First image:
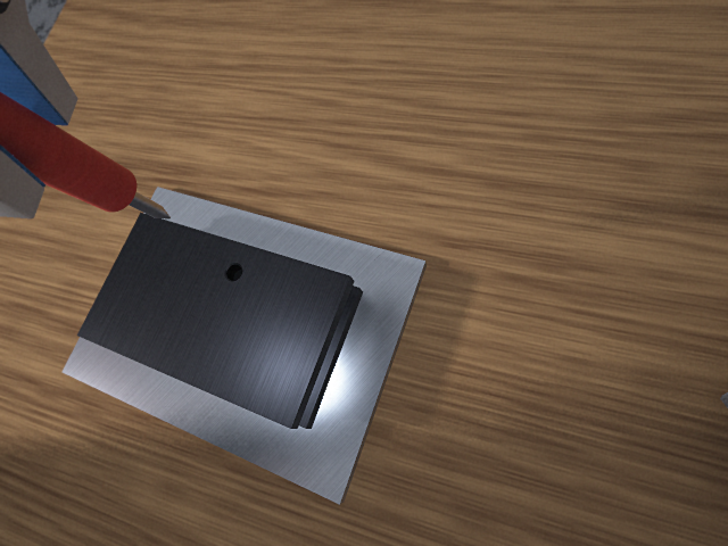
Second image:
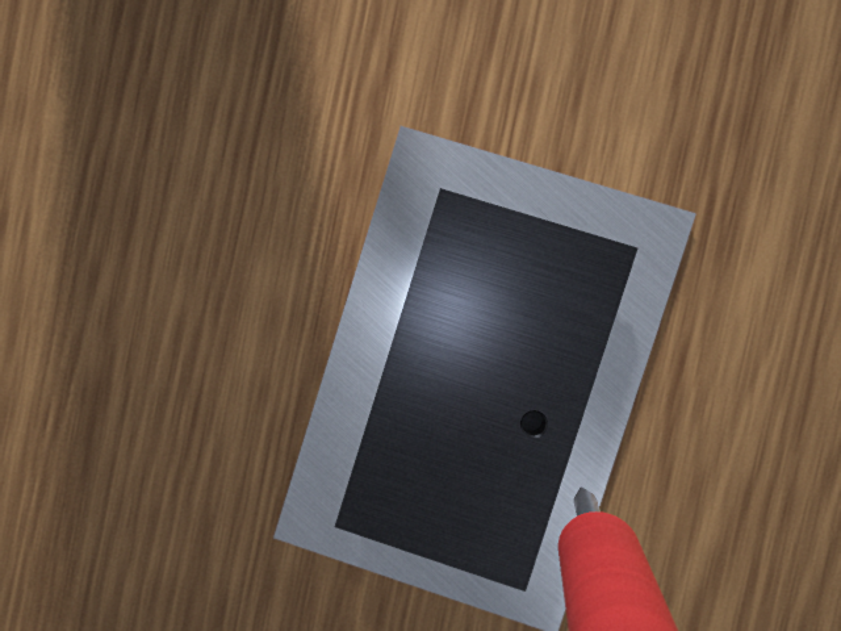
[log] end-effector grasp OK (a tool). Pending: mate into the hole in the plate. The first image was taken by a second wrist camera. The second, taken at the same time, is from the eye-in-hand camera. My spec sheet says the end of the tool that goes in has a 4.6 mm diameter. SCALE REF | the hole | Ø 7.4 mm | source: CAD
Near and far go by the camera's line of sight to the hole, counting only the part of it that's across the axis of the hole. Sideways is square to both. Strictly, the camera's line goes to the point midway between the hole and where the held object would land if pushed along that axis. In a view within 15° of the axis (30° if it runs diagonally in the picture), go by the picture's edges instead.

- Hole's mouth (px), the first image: [233, 272]
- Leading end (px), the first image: [169, 217]
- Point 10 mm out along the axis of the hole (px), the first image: [222, 264]
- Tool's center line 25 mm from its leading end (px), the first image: [118, 191]
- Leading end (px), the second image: [581, 488]
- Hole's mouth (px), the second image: [534, 424]
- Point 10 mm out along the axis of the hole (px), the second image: [539, 431]
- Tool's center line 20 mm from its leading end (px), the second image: [593, 532]
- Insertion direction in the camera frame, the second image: [0.06, -0.02, 1.00]
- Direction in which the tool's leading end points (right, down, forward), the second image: [0.19, -0.08, 0.98]
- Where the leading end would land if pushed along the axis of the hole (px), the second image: [540, 433]
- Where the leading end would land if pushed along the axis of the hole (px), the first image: [240, 267]
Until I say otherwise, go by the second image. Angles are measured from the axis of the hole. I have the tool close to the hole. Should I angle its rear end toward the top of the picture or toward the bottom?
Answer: Top
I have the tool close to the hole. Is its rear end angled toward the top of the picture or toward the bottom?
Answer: Bottom
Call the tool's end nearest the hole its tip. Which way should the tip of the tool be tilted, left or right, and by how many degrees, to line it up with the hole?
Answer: Left, 8 degrees
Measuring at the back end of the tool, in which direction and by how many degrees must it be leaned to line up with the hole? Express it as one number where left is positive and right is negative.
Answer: -8°
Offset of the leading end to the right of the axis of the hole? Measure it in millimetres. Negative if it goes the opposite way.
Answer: +2.1
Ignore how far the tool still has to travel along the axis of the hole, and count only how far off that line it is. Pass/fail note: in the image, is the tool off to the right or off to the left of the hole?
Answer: Off to the right
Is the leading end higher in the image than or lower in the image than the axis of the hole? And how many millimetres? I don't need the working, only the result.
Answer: 3.1 mm lower
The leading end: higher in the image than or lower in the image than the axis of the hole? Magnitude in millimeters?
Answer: 3.1 mm lower
